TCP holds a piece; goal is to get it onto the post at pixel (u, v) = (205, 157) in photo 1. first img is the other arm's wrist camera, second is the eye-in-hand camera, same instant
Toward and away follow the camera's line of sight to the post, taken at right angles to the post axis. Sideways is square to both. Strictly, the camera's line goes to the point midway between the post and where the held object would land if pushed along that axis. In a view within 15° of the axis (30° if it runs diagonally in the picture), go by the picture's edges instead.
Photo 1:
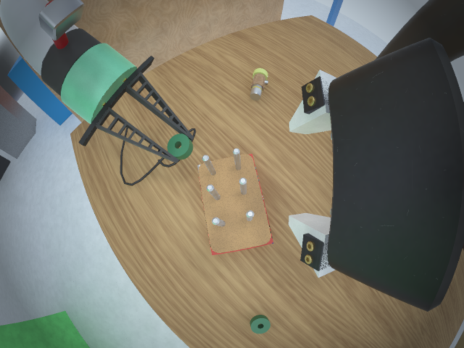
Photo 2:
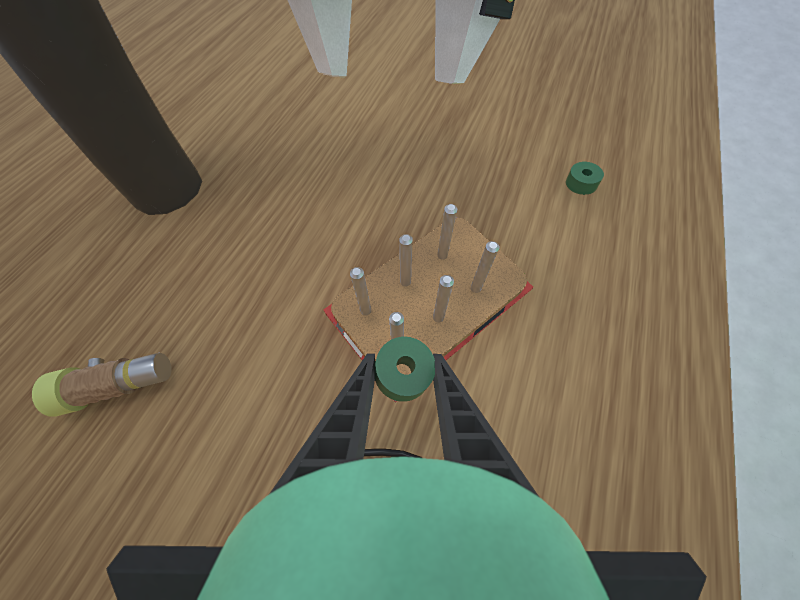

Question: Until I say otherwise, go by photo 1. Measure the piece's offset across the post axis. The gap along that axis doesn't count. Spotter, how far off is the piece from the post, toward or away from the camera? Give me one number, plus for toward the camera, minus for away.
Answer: -26.4 mm
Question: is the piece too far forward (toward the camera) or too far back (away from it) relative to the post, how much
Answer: too far back, 26.4 mm
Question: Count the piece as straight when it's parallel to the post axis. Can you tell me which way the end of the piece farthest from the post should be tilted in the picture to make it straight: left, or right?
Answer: Right
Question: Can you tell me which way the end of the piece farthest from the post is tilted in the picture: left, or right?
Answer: Left
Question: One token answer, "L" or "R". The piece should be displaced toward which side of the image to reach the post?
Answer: R
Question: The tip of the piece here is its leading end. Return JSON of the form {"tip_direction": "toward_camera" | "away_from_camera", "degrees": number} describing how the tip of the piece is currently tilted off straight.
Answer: {"tip_direction": "away_from_camera", "degrees": 4.8}
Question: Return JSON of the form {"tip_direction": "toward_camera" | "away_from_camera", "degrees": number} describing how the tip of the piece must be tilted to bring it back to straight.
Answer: {"tip_direction": "toward_camera", "degrees": 4.8}
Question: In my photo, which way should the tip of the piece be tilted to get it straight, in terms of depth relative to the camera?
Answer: Toward the camera
